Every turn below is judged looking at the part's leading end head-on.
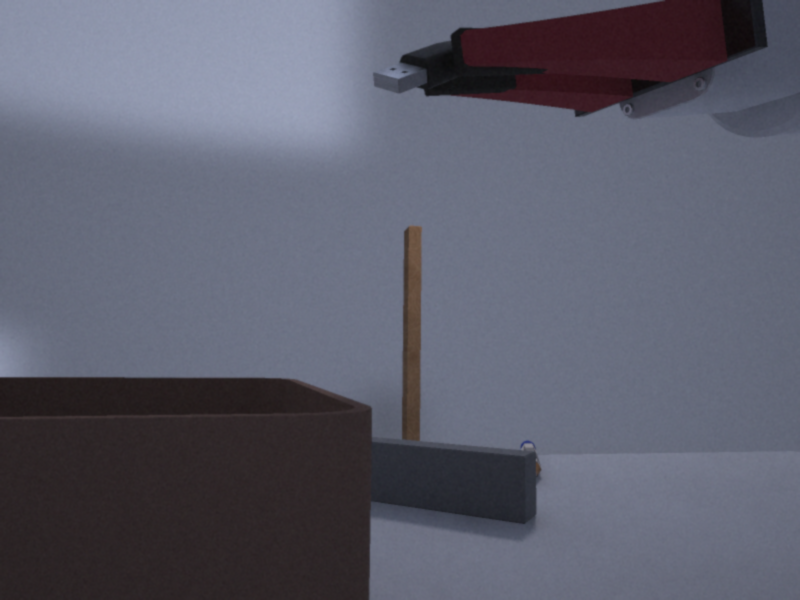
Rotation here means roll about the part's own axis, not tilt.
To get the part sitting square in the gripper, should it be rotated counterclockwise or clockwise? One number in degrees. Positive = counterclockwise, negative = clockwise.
31
